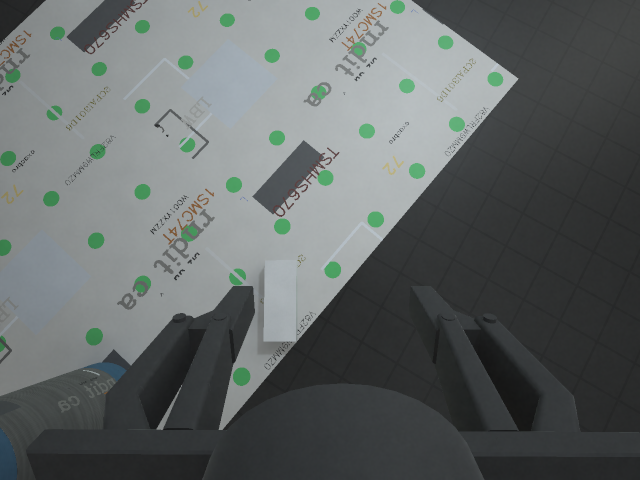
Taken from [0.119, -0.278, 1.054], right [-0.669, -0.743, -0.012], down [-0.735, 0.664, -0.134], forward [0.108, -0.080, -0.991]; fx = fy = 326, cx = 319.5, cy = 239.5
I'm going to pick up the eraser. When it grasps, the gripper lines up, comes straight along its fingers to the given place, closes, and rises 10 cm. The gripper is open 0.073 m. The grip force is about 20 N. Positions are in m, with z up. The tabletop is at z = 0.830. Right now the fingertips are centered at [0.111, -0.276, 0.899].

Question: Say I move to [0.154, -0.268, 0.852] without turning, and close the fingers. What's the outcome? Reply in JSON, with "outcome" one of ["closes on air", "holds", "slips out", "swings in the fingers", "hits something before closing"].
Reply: {"outcome": "closes on air"}

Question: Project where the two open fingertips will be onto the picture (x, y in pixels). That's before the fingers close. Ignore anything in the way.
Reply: [215, 252] and [332, 252]

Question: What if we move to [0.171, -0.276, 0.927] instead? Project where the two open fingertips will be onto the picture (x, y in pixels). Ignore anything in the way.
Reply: [144, 192] and [323, 191]

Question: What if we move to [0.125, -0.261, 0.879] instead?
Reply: [224, 298] and [361, 298]

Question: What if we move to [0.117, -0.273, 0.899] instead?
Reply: [241, 295] and [396, 295]

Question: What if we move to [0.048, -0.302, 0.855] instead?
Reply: [372, 346] and [496, 346]
